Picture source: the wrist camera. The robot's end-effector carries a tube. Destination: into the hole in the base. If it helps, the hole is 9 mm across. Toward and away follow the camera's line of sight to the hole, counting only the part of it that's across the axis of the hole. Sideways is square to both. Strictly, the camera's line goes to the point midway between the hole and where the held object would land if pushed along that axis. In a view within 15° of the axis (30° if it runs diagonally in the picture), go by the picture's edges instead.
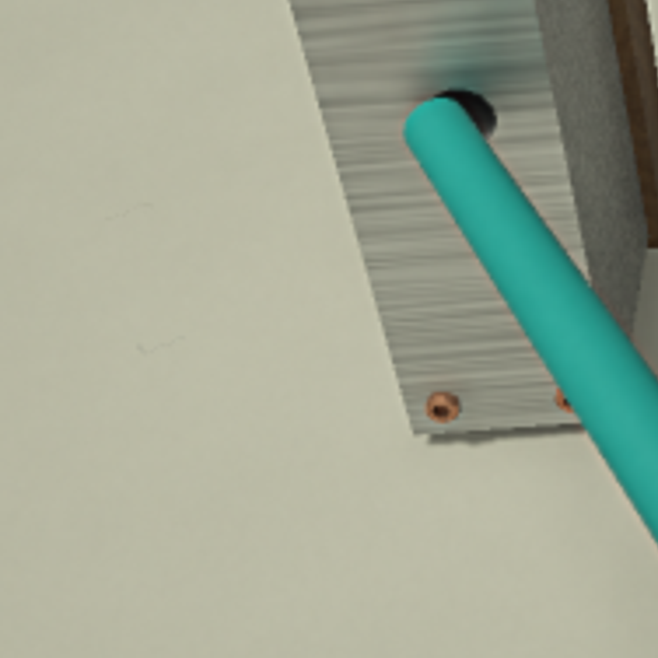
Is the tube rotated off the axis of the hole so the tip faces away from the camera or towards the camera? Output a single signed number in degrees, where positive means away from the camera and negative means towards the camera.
+16
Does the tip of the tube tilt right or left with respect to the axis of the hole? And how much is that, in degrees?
left, 26°
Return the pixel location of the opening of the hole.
[461, 118]
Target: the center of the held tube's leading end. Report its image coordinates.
[435, 127]
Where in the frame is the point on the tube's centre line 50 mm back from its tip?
[587, 352]
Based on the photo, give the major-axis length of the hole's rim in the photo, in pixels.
72 px
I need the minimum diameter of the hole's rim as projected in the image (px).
58 px
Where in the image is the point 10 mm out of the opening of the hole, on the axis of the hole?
[443, 165]
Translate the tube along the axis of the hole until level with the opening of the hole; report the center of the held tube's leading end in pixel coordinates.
[439, 117]
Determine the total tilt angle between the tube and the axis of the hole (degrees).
31°
